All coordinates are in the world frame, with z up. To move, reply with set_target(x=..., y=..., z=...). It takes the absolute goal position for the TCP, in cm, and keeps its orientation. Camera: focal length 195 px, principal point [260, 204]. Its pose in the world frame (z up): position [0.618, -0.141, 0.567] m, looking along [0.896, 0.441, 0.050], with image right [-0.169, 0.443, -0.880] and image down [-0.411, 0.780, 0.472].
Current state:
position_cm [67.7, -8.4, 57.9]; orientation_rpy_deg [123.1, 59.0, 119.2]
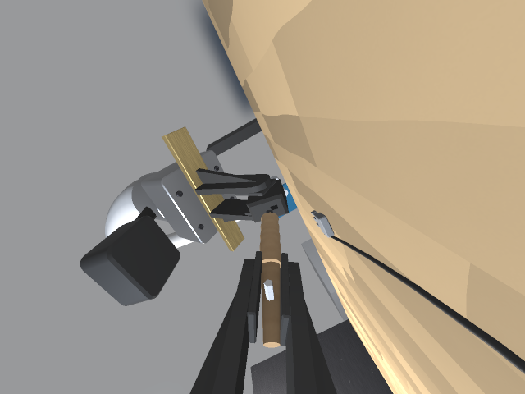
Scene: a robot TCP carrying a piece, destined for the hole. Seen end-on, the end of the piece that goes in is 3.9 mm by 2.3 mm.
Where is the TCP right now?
[67.7, -8.4, 57.9]

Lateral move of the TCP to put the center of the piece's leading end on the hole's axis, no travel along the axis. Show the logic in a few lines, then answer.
Now at [67.7, -8.4, 57.9]
Move by [-0.1, 0.0, -0.3]
x: 67.7 - 0.1 = 67.6
y: -8.4 + 0.0 = -8.4
z: 57.9 - 0.3 = 57.6
Answer: set_target(x=67.6, y=-8.4, z=57.6)

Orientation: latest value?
[123.1, 59.0, 119.2]
